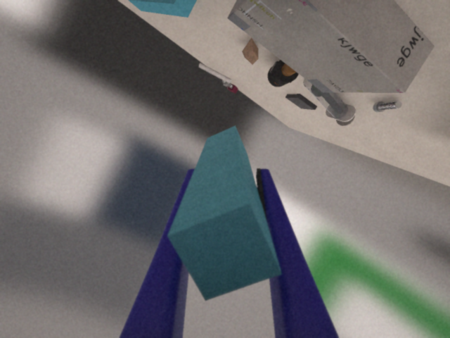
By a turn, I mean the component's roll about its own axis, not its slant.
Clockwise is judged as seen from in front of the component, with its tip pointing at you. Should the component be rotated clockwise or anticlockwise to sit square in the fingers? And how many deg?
anticlockwise, 24 degrees
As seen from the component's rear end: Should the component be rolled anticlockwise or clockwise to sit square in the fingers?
clockwise
